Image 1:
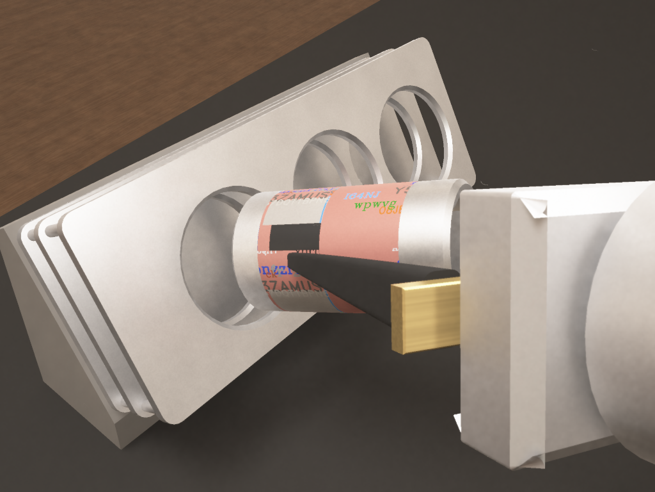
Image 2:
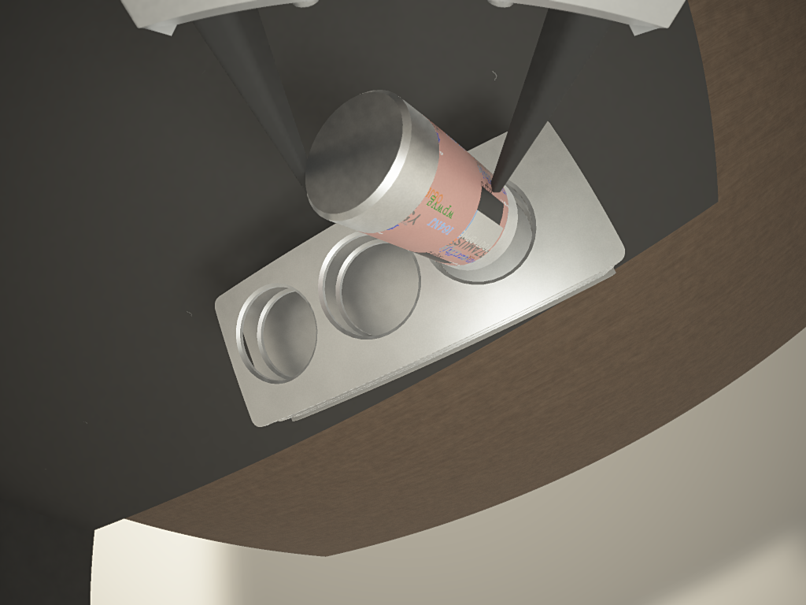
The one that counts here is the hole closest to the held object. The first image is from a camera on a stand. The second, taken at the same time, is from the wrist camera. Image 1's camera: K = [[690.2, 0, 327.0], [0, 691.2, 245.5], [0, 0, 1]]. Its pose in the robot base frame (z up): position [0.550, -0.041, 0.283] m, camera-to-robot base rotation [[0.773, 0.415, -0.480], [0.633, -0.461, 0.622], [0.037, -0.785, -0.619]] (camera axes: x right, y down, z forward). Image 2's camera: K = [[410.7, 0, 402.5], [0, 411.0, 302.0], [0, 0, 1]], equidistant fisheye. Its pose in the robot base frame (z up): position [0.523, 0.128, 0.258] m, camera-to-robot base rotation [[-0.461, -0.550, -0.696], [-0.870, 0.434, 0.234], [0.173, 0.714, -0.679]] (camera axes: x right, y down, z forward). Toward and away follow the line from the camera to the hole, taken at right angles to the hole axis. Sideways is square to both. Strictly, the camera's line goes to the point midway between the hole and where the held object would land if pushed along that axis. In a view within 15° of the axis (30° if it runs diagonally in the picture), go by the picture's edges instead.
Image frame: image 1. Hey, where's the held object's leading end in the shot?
[263, 251]
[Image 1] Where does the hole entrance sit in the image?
[243, 257]
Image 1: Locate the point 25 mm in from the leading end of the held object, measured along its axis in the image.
[313, 250]
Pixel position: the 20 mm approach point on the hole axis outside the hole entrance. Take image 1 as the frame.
[270, 255]
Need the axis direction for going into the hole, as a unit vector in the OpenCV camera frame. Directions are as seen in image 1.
[-0.67, 0.07, 0.74]
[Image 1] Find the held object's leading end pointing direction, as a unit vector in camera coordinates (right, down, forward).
[-0.89, 0.02, 0.46]
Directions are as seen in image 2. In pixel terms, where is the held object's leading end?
[473, 222]
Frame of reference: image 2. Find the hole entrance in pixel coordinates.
[477, 226]
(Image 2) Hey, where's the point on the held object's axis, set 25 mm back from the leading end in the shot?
[448, 207]
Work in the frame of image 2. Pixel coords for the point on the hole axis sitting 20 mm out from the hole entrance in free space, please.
[472, 216]
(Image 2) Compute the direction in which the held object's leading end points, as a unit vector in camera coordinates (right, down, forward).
[0.61, 0.13, 0.78]
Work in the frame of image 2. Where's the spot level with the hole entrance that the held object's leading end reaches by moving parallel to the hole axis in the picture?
[476, 229]
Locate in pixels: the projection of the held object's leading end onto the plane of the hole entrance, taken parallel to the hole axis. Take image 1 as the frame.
[243, 253]
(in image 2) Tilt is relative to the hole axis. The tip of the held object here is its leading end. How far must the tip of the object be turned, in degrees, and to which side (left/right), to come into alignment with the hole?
17.0 degrees, left
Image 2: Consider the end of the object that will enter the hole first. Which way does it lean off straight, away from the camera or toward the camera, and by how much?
Toward the camera, 11.3°
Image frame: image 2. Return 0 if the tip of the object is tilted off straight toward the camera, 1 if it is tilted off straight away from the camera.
0
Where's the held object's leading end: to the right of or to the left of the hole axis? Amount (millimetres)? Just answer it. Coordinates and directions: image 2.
1.0 mm left
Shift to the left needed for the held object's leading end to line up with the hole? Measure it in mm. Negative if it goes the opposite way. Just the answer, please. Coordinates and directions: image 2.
-1.0
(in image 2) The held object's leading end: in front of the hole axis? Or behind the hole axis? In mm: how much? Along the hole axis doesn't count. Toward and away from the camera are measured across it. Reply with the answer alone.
1.6 mm in front
